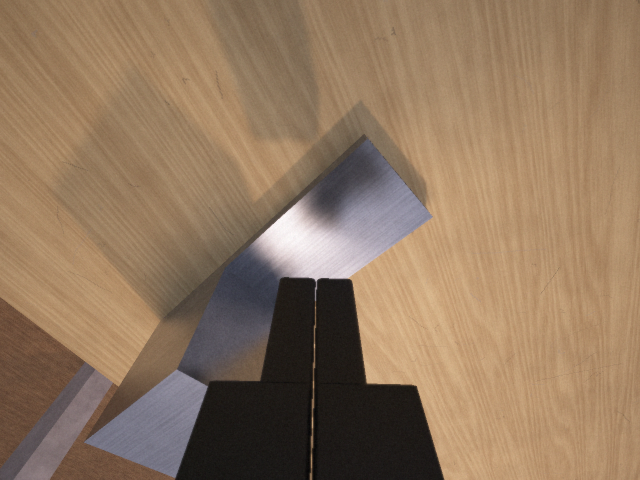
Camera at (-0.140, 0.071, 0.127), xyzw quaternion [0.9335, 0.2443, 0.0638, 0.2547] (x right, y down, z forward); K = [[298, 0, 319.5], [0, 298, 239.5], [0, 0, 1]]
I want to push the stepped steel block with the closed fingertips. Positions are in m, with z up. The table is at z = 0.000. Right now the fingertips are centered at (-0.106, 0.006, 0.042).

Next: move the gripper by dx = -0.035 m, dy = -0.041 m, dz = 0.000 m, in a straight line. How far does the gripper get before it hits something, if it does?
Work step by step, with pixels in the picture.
Path of the gripper's tip: (315, 293) to (191, 329)
Height above the table: 0.042 m to 0.042 m
After 0.025 m, a finger hits the stepped steel block at (194, 379).
Answer: About 0.025 m
